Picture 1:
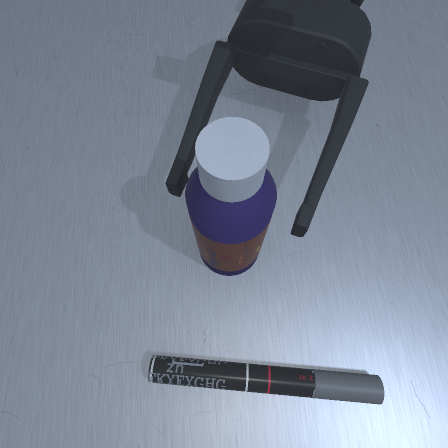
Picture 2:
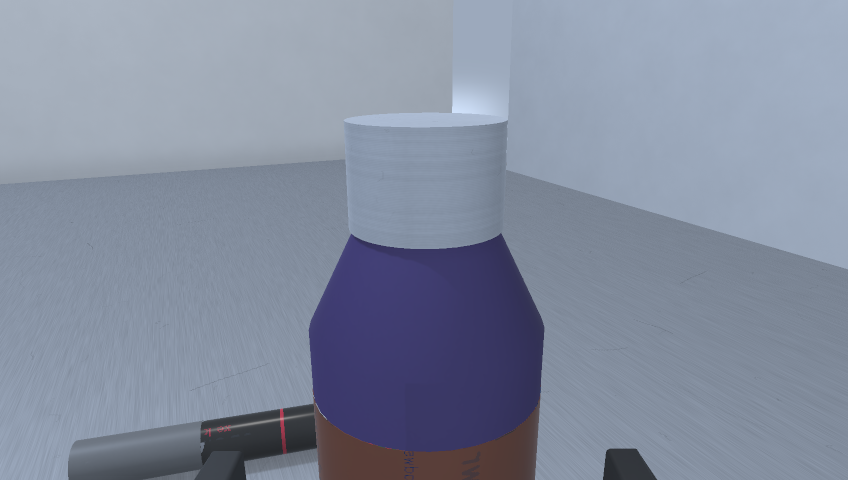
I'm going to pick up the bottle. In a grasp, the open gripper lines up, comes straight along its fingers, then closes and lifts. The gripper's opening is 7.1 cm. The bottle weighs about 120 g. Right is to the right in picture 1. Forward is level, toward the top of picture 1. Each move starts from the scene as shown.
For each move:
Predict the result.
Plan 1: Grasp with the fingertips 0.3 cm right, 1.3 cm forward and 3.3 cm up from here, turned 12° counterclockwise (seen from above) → It slips out as the fingers close.
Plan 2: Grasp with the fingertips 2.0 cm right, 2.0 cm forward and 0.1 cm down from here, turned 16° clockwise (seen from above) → The fingers miss it, and close on air.
